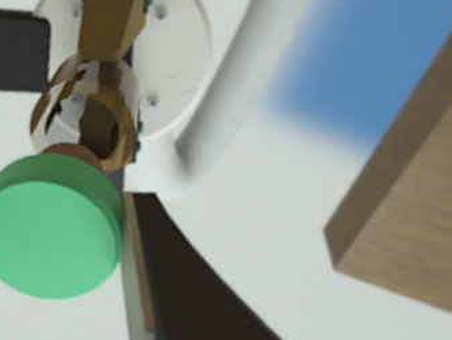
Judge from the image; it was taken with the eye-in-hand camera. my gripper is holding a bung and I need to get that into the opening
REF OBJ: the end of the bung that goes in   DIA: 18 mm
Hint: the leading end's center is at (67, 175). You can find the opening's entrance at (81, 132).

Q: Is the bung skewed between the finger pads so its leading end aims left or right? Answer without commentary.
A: right
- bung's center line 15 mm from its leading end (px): (55, 213)
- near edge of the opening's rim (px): (93, 98)
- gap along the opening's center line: 22.7 mm
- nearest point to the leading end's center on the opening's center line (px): (67, 175)
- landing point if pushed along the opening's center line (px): (82, 132)
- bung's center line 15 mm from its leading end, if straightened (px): (54, 213)
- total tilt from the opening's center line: 0°
